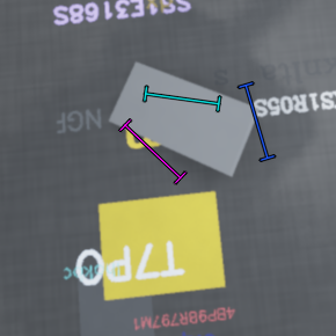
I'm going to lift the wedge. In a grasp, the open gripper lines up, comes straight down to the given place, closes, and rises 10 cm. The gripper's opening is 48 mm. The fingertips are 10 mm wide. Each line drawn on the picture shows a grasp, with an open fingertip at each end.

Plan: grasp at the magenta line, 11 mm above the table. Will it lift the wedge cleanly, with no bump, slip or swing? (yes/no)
no
